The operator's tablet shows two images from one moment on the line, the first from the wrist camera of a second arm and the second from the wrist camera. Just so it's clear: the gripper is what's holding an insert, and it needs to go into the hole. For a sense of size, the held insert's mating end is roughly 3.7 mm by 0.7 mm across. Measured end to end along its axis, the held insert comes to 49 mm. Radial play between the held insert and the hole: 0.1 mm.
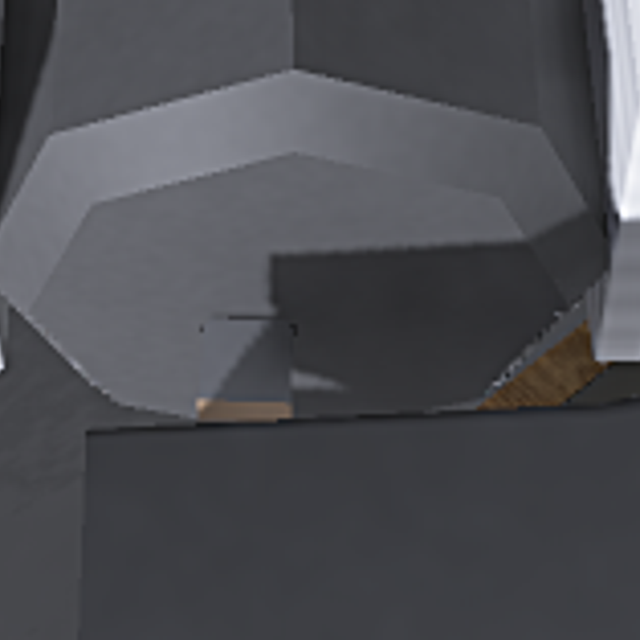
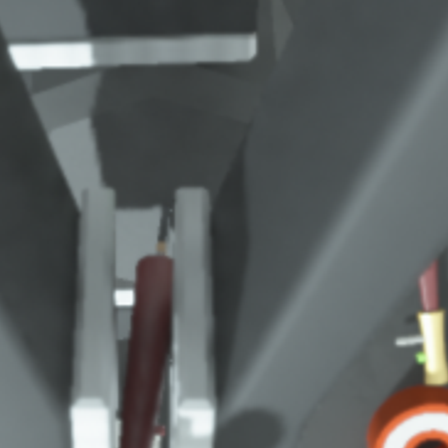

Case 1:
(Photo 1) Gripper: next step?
Swing the insert's tail end 2 deg to the right and 6 deg away from the viewer, pivoting on its tip. Shift the insert 1.0 mm away from the viewer. Then guide it straight in.
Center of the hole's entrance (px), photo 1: (248, 331)
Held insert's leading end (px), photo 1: (248, 324)
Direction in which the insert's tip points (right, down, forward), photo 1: [0.04, -0.73, 0.69]
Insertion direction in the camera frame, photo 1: [0.00, -0.80, 0.60]
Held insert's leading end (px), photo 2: (166, 218)
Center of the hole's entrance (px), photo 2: (178, 216)
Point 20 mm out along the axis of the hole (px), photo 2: (181, 418)
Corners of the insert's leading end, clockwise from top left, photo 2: (163, 205), (170, 205), (169, 231), (162, 230)
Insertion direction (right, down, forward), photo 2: [0.03, -0.80, 0.60]
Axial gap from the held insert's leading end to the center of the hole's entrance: 0.2 mm
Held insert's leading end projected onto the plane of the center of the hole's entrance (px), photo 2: (166, 216)
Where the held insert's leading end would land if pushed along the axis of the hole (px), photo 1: (248, 318)
